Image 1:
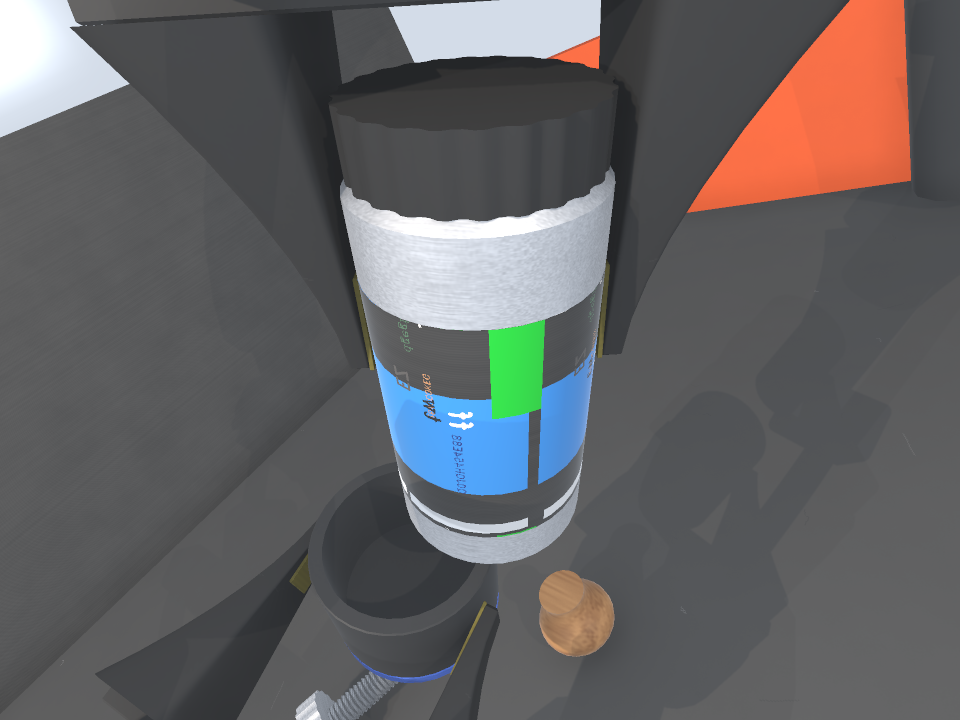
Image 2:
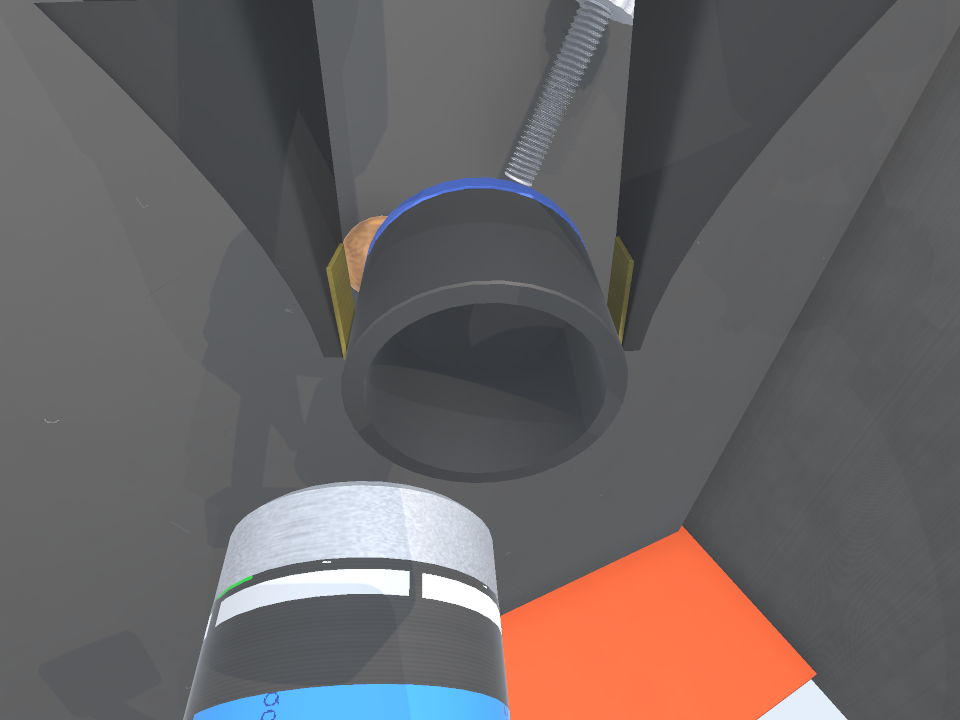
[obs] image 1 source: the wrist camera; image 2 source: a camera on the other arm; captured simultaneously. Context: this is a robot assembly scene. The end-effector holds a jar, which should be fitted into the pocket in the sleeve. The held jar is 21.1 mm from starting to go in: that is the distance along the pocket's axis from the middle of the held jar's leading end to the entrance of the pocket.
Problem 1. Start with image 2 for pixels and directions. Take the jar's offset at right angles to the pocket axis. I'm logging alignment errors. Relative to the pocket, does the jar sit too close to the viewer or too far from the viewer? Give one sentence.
It sits too far from the viewer.
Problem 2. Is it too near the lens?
No
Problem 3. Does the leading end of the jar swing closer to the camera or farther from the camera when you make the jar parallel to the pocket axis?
Farther
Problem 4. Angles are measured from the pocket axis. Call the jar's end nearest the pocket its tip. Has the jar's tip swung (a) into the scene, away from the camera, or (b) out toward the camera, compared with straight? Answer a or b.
b
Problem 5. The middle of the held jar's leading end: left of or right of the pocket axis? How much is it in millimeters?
22 mm left
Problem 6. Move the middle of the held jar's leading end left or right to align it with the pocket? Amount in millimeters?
22 mm right
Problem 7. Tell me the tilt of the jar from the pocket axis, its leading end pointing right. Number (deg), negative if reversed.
-2
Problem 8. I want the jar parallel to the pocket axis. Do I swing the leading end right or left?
Right
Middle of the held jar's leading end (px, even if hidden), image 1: (491, 489)
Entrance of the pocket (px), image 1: (402, 536)
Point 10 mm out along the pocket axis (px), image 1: (397, 519)
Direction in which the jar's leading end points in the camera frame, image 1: [0.04, 0.77, 0.64]
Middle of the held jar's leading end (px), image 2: (366, 542)
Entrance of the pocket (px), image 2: (485, 400)
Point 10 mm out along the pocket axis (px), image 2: (488, 440)
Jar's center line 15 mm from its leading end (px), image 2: (360, 628)
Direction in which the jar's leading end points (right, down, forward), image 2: [-0.08, -0.72, 0.69]
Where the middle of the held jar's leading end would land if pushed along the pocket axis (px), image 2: (377, 451)
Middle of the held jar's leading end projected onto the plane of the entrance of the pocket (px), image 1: (493, 528)
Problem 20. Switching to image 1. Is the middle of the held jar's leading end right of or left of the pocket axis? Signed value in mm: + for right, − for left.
27
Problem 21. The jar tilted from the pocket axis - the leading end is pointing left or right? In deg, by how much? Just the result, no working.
1° left
